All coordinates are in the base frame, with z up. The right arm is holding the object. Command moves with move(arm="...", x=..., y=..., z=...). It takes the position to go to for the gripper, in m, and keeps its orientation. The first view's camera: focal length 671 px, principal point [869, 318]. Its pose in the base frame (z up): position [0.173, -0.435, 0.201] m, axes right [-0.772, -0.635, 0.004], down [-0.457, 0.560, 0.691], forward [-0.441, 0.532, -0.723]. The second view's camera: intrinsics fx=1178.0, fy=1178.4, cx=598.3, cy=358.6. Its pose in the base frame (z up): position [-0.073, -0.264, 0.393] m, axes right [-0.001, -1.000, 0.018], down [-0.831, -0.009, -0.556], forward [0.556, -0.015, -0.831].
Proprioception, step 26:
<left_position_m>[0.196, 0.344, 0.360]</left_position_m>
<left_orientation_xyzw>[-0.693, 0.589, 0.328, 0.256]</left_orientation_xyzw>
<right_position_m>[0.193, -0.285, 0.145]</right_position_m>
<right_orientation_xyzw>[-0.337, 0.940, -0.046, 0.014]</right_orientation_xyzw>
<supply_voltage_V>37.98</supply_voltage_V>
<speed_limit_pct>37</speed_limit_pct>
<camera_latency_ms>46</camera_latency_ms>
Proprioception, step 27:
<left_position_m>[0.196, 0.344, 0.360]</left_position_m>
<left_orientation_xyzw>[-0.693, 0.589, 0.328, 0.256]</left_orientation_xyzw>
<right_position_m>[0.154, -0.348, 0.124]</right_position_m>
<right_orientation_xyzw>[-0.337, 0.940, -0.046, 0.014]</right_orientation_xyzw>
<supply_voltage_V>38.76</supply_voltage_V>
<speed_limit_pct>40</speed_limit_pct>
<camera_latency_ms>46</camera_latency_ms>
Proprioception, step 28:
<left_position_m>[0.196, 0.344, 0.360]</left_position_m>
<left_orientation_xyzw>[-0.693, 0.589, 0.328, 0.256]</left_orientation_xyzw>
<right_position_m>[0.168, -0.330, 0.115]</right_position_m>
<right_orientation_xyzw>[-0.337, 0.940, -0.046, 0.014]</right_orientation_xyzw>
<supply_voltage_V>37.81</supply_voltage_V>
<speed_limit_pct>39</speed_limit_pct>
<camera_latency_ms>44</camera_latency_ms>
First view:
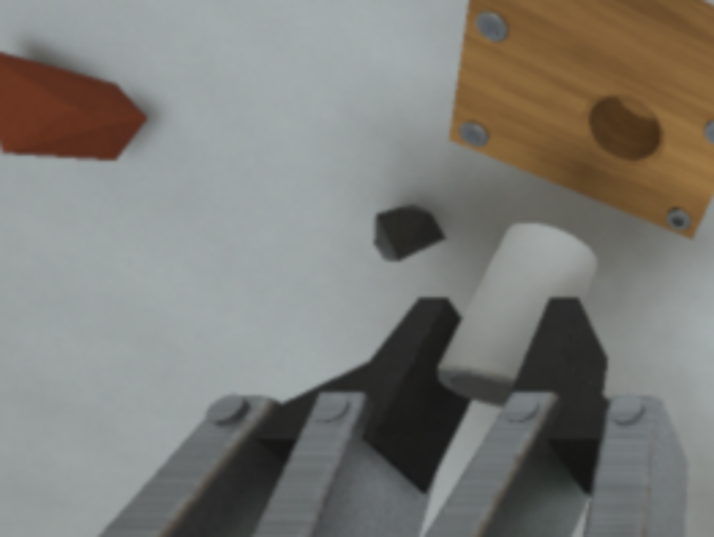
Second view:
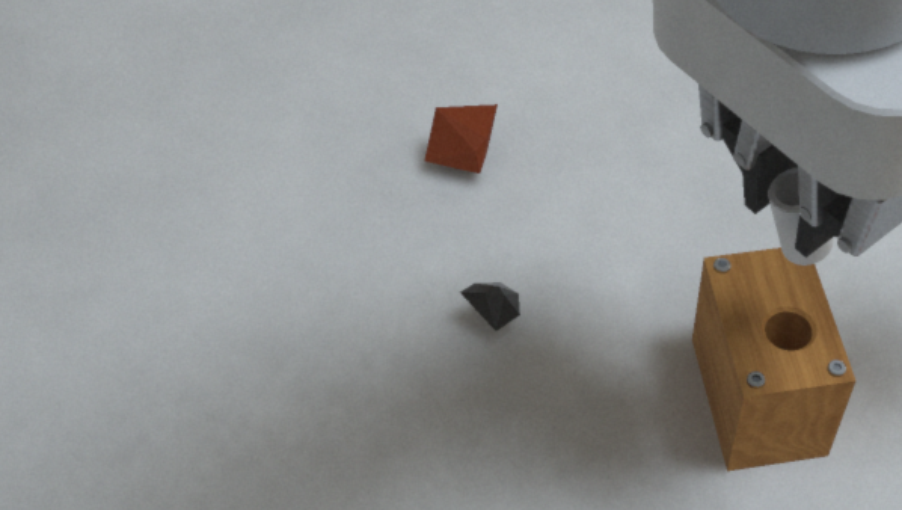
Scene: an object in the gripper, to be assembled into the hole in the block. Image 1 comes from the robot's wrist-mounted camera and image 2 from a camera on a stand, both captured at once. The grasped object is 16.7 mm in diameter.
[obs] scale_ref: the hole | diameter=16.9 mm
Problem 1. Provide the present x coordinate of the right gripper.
0.168

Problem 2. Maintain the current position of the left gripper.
move(arm="left", x=0.196, y=0.344, z=0.360)

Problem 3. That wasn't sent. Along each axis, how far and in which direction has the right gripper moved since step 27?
[0.014, 0.018, -0.009]
